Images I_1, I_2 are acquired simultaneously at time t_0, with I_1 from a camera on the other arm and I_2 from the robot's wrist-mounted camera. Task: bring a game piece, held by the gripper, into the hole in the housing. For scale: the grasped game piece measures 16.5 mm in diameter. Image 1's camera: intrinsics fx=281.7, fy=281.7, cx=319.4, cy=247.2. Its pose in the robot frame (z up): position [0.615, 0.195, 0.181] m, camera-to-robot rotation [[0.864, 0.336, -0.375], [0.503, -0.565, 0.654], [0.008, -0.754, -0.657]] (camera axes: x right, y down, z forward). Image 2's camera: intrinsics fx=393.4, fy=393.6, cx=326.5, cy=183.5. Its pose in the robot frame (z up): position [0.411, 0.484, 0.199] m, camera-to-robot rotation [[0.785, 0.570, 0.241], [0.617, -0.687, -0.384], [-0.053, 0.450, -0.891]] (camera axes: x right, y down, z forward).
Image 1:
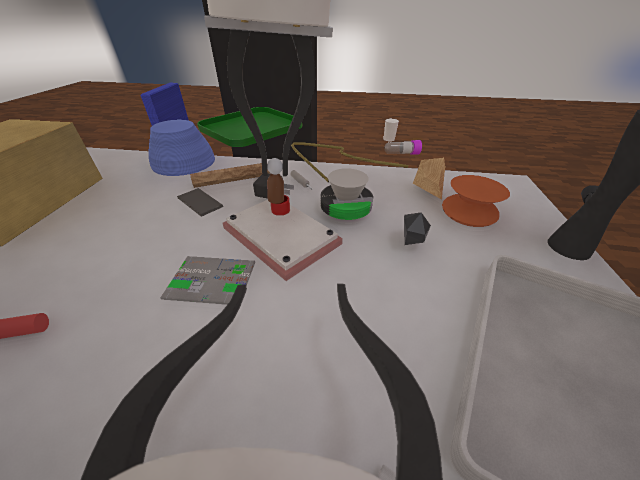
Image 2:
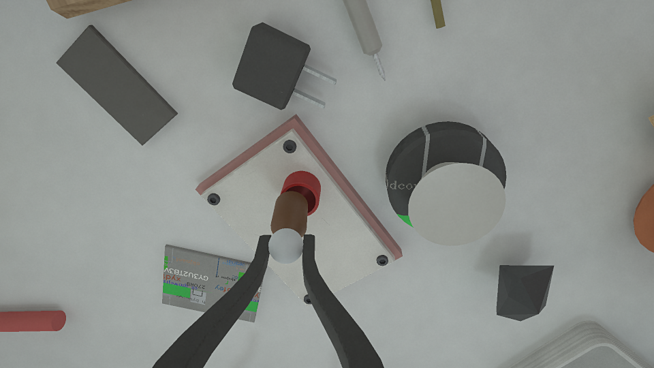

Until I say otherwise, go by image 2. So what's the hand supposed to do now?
Swing the game piece's back end 3.4° to the left and 2.4° further from the camera, pivoting on its leading end. Shift the game piece 3.1 mm to the right and 3.3 mm nearer to the camera. Then slide it straight in.
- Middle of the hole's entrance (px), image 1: [279, 199]
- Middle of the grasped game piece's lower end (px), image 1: [275, 199]
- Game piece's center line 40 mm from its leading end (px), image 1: [274, 162]
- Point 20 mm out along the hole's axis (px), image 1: [277, 181]
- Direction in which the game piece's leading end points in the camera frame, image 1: [-0.07, 0.77, 0.63]
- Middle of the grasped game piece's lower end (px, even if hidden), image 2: [291, 205]
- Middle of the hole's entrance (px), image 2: [299, 200]
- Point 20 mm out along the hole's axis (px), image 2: [294, 221]
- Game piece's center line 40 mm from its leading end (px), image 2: [285, 251]
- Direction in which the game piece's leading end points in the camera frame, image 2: [-0.02, -0.43, 0.90]
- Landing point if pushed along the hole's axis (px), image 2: [291, 204]
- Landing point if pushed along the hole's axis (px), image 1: [276, 200]
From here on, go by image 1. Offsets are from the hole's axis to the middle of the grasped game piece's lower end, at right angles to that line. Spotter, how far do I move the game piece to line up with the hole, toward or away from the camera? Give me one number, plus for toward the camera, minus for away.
-2.3 mm
